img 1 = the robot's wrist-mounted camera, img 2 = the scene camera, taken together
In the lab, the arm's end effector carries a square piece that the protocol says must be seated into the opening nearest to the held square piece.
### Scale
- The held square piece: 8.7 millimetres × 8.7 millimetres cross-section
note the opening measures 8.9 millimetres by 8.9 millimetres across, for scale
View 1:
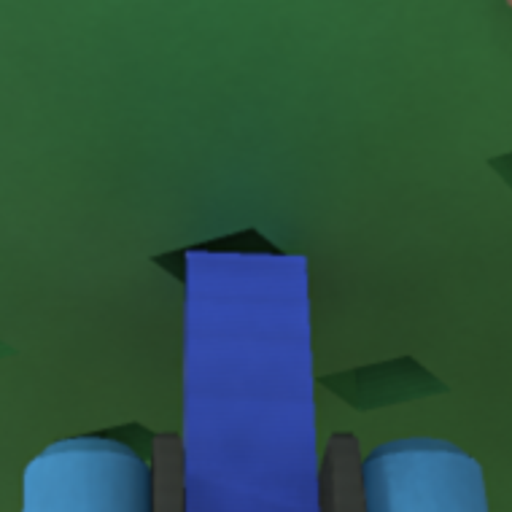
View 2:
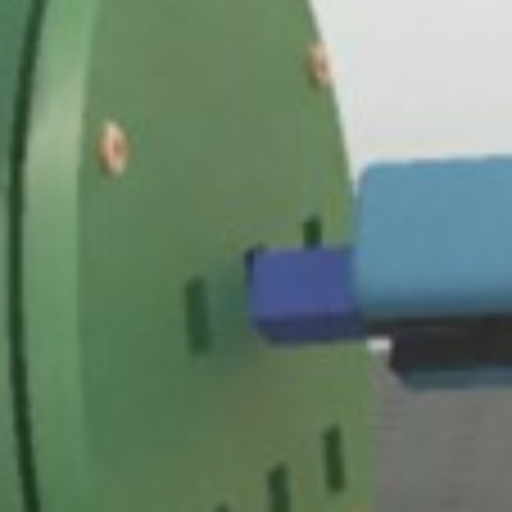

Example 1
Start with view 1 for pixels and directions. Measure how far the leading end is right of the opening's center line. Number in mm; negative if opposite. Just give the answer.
1
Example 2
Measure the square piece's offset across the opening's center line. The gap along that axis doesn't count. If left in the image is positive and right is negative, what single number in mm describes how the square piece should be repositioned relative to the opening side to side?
+1 mm
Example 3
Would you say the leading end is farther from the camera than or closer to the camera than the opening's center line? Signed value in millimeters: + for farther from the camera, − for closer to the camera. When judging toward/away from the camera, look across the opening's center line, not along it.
2
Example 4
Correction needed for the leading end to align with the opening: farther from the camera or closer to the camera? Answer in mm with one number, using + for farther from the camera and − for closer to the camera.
-2
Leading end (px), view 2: (262, 300)
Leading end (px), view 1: (243, 280)
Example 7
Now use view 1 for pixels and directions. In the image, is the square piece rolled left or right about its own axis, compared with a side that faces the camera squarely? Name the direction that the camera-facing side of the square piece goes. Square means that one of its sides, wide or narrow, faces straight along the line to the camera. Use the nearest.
Right
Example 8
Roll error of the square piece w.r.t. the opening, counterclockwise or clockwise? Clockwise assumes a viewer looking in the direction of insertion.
Clockwise
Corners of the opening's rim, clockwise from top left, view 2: (244, 252), (264, 242), (271, 315), (252, 326)
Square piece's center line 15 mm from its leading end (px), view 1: (247, 492)
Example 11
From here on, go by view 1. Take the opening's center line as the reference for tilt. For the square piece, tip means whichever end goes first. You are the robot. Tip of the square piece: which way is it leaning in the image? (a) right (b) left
a
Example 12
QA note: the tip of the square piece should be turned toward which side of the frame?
Left
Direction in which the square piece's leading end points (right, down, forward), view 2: [-0.97, 0.05, 0.25]
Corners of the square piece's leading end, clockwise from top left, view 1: (187, 251), (305, 256), (295, 307), (183, 302)
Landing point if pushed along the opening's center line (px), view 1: (242, 275)
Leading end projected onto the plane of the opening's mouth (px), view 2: (259, 300)
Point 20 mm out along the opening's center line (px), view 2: (418, 275)
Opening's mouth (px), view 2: (258, 284)
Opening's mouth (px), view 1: (229, 265)
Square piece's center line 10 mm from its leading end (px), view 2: (341, 294)
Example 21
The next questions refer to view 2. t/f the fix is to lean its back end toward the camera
false
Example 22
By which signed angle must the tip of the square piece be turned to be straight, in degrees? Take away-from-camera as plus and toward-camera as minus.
-2°
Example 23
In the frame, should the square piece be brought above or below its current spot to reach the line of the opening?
Above
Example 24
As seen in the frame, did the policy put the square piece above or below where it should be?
Below
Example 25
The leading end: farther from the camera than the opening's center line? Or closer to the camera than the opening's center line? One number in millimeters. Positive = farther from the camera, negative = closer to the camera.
0
